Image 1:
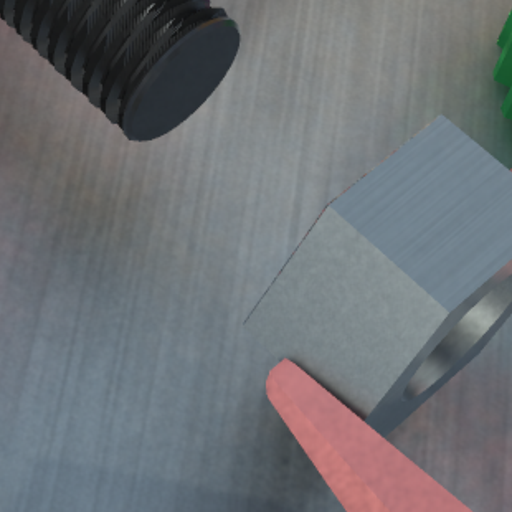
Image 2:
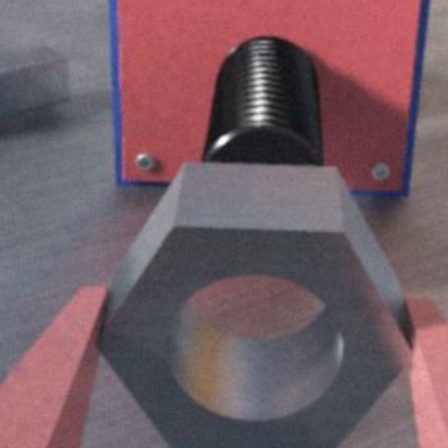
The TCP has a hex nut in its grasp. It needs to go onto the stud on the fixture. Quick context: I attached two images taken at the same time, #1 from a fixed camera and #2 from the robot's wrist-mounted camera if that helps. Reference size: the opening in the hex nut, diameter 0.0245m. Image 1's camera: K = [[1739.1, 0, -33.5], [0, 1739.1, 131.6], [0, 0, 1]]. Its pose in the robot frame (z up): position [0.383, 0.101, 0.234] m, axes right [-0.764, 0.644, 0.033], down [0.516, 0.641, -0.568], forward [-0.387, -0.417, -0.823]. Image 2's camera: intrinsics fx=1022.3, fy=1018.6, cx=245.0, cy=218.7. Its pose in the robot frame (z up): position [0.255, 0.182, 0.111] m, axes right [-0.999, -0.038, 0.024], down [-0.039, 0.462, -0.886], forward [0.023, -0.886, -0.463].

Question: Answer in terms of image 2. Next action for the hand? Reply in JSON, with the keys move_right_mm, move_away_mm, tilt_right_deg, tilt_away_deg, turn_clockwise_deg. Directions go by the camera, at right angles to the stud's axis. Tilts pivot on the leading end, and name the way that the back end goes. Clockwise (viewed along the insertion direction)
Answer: {"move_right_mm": 0.0, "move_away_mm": 0.0, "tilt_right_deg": -1, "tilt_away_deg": 0, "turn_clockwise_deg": 0}
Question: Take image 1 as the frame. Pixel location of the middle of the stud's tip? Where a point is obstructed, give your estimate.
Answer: [186, 84]
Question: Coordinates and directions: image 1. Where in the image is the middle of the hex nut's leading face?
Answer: [352, 234]
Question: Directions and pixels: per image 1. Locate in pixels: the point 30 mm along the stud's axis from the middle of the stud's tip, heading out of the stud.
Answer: [336, 220]
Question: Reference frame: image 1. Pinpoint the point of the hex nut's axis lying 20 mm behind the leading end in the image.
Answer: [463, 332]
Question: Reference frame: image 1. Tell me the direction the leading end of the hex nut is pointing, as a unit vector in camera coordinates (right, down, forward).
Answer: [-0.65, -0.64, 0.41]
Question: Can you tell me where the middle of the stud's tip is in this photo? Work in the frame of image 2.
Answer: [261, 184]
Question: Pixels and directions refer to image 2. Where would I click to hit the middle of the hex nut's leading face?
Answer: [256, 275]
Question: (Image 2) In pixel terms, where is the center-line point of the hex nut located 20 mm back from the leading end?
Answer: [254, 349]
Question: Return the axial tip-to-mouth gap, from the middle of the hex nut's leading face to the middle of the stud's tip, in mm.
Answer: 33 mm
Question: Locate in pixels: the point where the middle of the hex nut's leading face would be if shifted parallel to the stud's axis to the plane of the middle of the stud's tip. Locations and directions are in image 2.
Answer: [261, 184]
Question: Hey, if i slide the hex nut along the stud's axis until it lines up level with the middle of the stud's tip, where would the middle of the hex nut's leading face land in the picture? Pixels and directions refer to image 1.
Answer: [186, 84]
